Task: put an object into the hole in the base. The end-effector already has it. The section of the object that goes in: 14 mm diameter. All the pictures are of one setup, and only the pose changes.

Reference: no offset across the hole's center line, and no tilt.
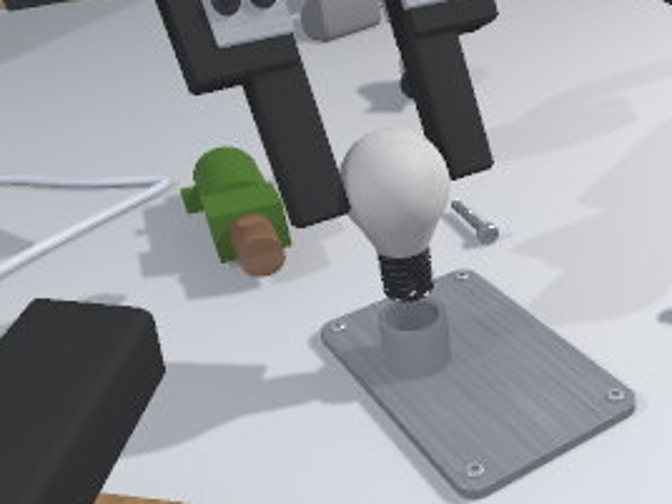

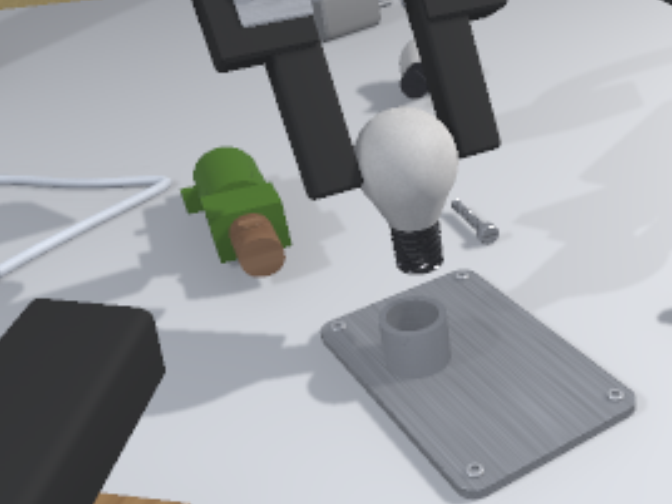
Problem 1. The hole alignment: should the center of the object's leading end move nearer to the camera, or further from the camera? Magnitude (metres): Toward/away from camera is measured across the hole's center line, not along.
0.0131 m nearer

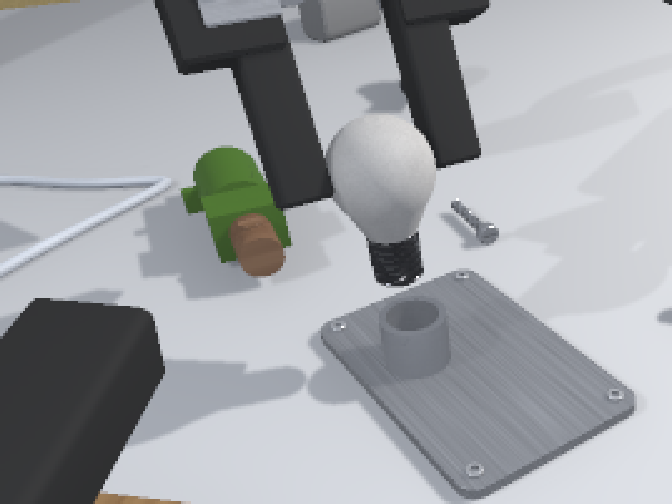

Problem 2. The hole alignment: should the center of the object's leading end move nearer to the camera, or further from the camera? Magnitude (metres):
0.0040 m nearer

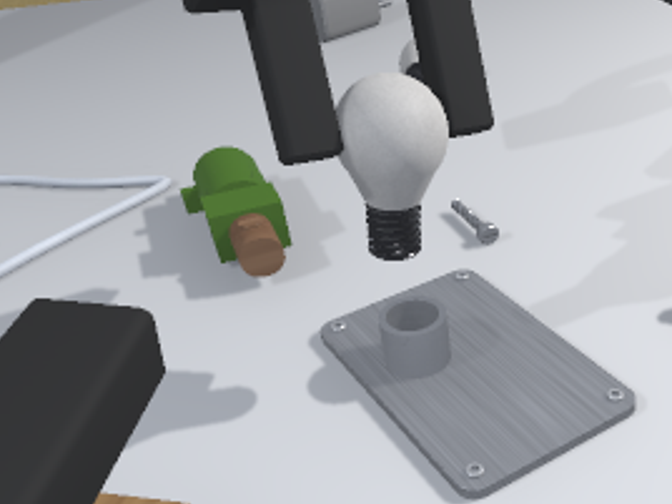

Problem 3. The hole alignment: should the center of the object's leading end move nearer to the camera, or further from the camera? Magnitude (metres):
0.0012 m further

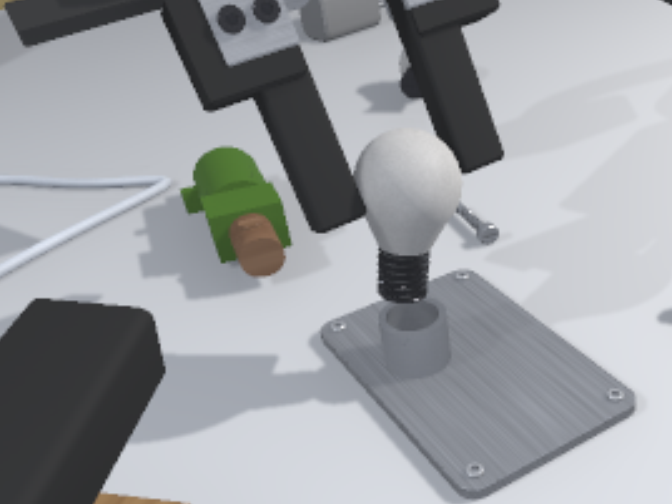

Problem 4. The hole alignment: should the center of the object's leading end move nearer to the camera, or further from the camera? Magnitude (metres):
0.0004 m nearer

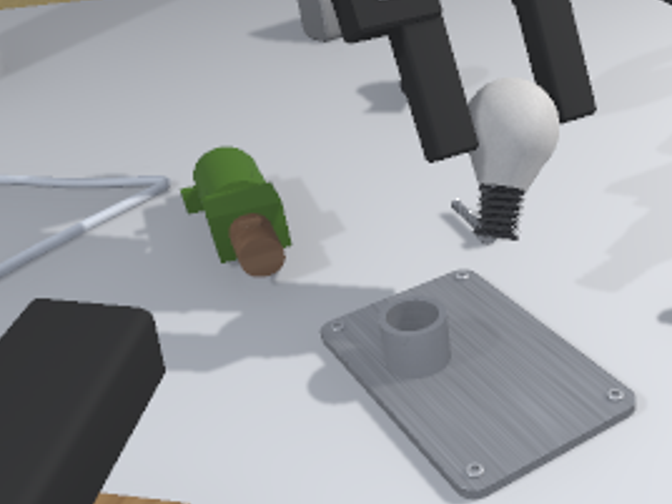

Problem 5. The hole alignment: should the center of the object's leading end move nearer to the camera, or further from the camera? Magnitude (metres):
0.0167 m nearer

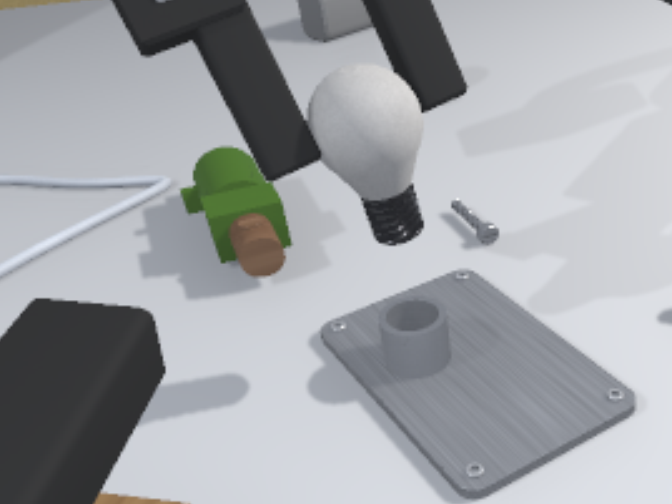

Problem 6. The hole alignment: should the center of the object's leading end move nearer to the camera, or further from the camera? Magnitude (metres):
0.0049 m nearer

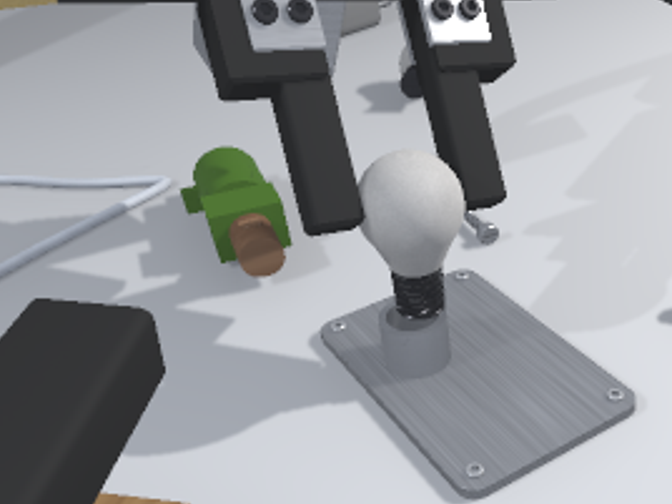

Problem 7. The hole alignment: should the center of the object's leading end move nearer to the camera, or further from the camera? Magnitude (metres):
0.0012 m further
